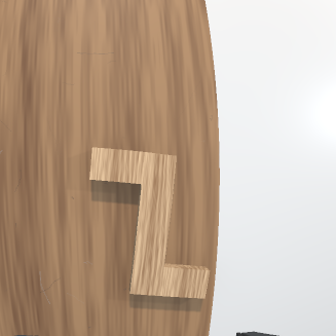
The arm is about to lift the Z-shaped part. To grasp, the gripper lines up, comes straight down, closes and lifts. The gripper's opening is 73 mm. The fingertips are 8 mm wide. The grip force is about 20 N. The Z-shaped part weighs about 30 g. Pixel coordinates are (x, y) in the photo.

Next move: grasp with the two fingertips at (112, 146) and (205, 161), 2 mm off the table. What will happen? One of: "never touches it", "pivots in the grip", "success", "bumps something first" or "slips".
bumps something first
